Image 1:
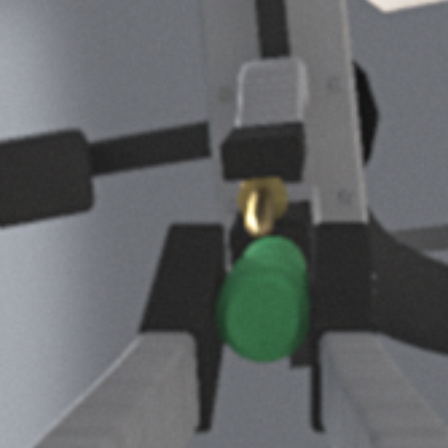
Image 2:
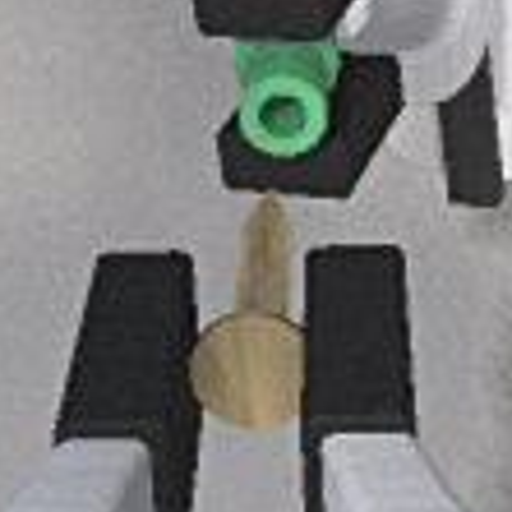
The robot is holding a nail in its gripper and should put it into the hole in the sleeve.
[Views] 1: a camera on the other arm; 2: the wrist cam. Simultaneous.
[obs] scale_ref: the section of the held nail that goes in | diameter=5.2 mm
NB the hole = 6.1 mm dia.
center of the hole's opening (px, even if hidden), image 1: [273, 269]
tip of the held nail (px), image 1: [258, 233]
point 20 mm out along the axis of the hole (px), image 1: [280, 239]
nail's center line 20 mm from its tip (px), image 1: [261, 210]
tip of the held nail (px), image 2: [271, 191]
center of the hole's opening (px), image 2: [282, 116]
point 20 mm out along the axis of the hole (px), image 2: [277, 203]
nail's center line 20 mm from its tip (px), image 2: [262, 292]
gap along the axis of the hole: 25 mm
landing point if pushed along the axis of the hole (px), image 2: [279, 82]
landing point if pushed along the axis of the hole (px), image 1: [246, 271]
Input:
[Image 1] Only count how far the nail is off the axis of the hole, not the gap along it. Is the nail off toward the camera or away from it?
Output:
away
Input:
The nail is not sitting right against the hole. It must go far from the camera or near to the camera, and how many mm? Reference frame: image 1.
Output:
Near to the camera, by 2 mm.
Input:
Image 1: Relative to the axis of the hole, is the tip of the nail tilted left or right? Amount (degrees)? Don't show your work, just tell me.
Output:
3° right
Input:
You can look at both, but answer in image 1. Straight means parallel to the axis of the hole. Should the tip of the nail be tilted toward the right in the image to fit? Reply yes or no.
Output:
no
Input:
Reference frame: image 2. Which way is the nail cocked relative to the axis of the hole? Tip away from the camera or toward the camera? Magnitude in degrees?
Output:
3° away
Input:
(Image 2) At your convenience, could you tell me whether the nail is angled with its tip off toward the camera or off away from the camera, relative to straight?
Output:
Away
